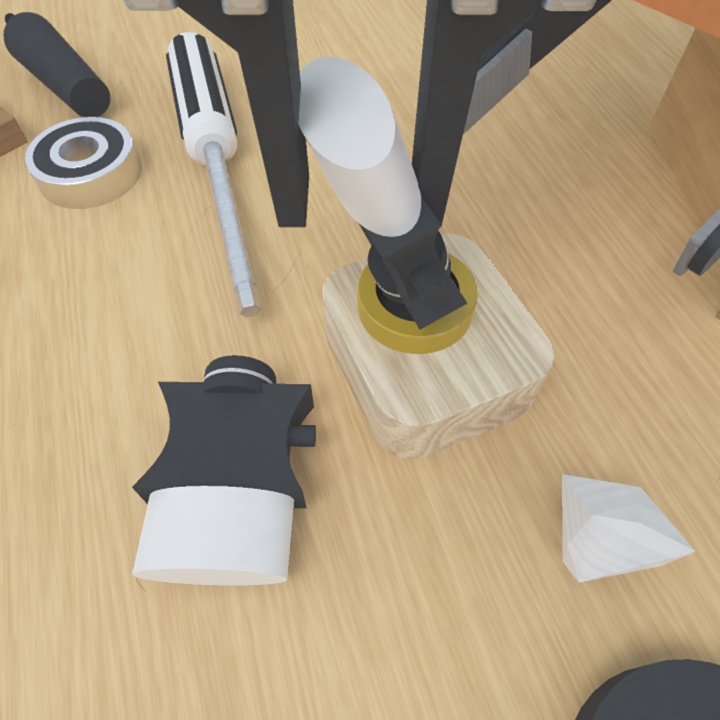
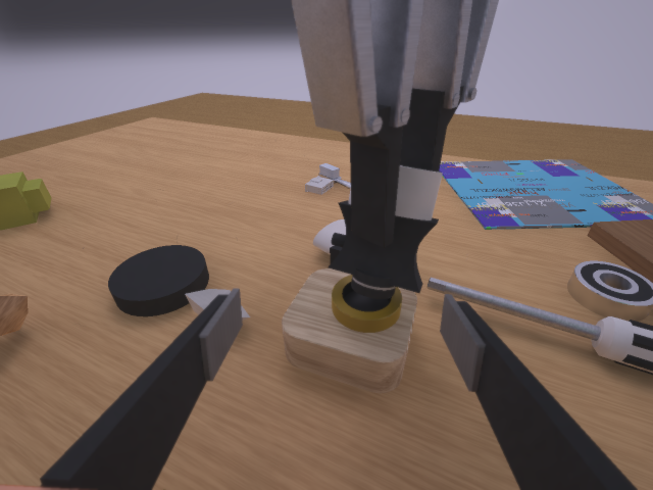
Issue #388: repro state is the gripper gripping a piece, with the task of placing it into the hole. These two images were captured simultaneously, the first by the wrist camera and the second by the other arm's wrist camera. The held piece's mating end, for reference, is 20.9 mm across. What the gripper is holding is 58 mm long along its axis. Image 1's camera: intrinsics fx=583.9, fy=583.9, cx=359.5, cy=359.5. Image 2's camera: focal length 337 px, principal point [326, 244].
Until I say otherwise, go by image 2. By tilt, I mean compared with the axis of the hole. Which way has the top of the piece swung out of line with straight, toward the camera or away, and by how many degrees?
Away from the camera, 19°
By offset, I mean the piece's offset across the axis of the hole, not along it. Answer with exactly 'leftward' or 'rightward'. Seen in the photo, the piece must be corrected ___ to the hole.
leftward
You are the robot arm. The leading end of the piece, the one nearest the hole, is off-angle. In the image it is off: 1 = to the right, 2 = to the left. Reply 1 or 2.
2
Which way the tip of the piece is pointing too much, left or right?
It points too much to the left.
